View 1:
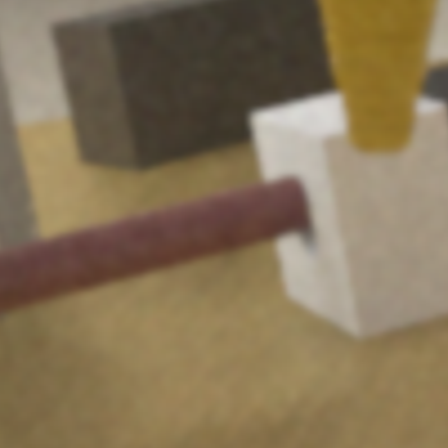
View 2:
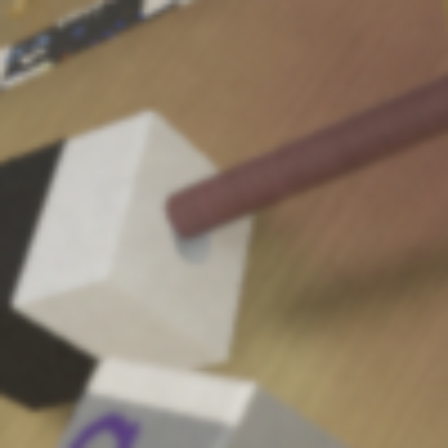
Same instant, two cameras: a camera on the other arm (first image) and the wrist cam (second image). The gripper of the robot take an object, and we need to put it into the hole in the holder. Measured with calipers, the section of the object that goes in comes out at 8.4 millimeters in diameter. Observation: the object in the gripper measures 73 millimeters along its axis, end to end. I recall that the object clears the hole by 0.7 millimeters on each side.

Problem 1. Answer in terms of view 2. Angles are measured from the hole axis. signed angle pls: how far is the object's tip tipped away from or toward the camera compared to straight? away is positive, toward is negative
-3°
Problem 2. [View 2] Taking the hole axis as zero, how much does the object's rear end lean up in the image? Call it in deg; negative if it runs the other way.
5
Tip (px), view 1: (299, 202)
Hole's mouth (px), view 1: (304, 224)
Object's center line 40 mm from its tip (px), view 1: (24, 275)
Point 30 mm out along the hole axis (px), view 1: (98, 278)
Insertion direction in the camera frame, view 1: [0.92, -0.23, 0.32]
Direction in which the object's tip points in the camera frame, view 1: [0.88, -0.23, 0.41]
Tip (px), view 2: (182, 216)
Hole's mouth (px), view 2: (191, 236)
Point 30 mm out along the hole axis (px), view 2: (347, 188)
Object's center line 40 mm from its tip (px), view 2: (395, 125)
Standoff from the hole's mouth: 1 mm
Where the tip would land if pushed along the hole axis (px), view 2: (179, 217)
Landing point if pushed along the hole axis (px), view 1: (302, 201)
